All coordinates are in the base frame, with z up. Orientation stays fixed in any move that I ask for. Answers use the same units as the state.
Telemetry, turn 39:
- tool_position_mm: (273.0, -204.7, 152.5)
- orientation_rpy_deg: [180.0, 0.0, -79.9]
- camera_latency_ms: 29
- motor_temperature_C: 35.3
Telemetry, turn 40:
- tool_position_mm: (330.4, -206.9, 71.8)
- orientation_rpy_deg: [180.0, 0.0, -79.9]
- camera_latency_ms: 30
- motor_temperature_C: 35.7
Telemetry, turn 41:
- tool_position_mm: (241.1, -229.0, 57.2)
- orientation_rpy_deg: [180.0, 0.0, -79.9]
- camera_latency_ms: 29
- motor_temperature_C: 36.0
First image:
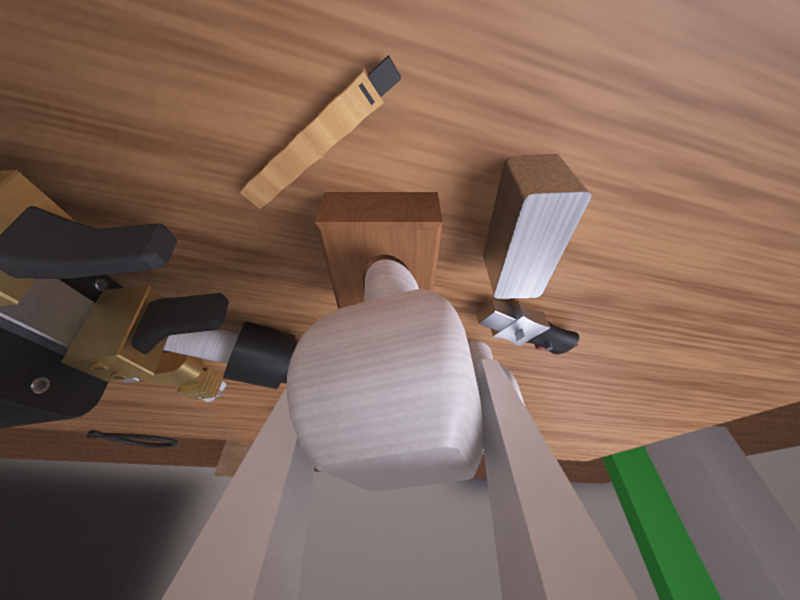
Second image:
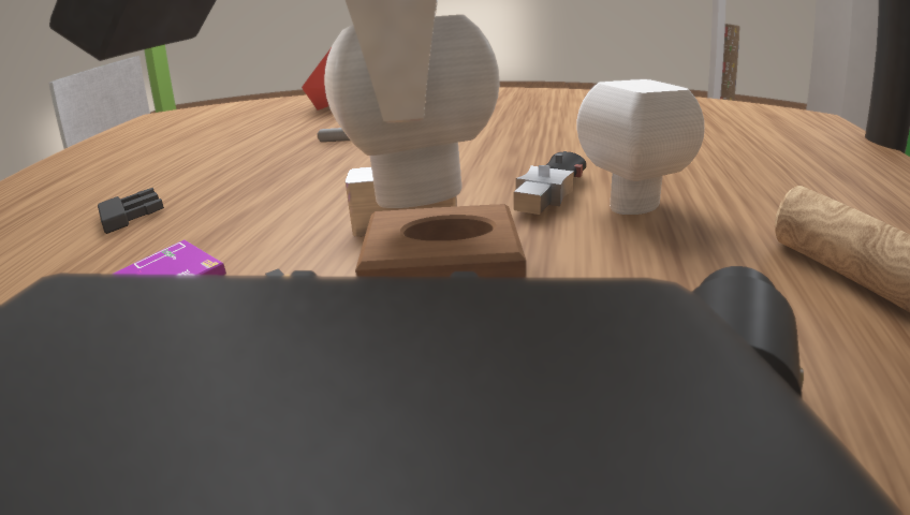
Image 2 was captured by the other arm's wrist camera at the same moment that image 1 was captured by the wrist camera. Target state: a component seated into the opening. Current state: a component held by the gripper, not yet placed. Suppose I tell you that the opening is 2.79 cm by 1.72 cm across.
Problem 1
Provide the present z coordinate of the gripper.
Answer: 57.2

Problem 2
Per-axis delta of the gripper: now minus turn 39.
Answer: (-31.9, -24.3, -95.3)

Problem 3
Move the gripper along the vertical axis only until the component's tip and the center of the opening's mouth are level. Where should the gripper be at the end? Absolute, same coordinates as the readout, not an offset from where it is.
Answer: (241.1, -229.0, 48.0)

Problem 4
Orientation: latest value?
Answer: [180.0, 0.0, -79.9]
